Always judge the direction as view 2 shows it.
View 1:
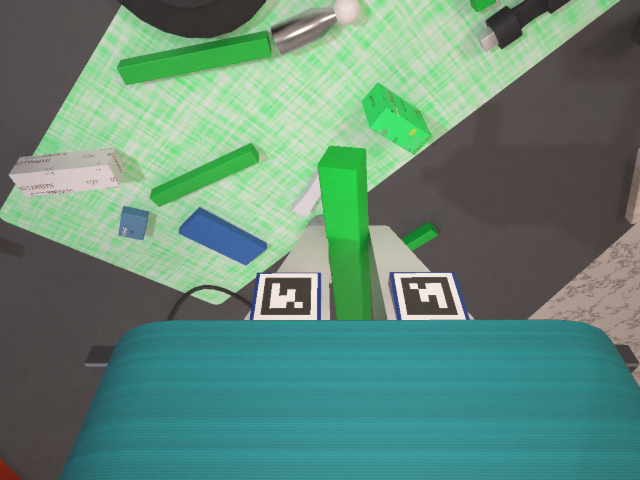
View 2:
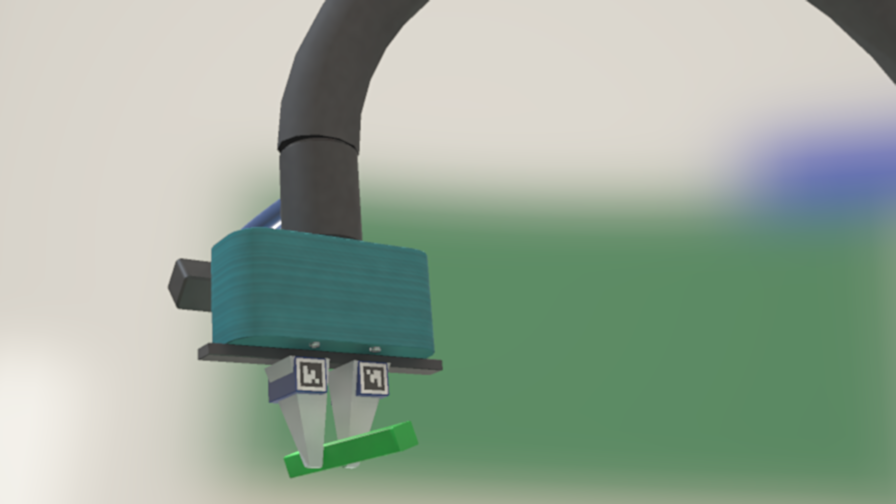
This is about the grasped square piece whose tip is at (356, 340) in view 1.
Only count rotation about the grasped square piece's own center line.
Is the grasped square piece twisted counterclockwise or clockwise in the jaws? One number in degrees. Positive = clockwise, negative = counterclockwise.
-19

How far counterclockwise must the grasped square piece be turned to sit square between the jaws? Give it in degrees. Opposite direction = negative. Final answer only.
-19
